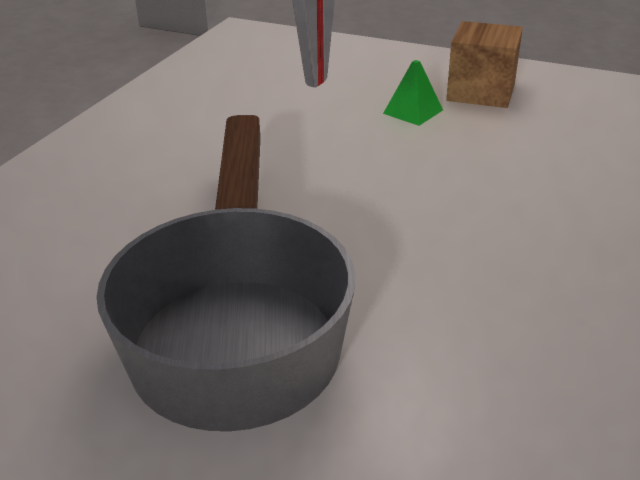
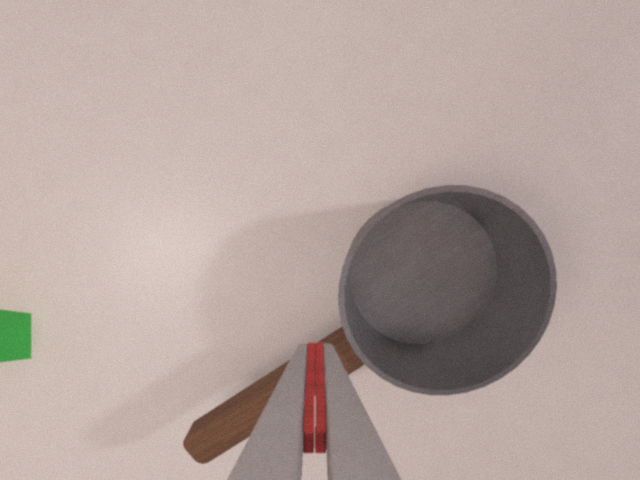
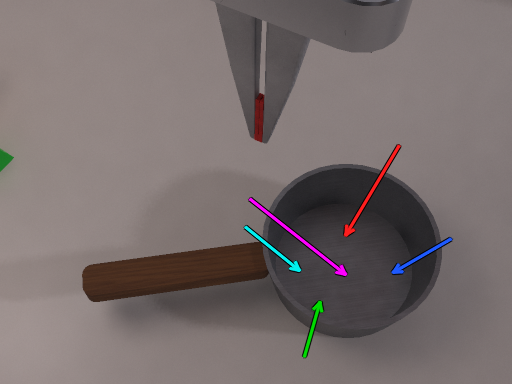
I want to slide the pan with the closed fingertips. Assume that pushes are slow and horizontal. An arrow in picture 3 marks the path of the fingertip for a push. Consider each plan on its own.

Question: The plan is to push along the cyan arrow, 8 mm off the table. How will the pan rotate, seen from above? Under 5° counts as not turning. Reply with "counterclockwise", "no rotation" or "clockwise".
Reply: counterclockwise

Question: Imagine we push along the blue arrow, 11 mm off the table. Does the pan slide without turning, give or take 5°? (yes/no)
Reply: no
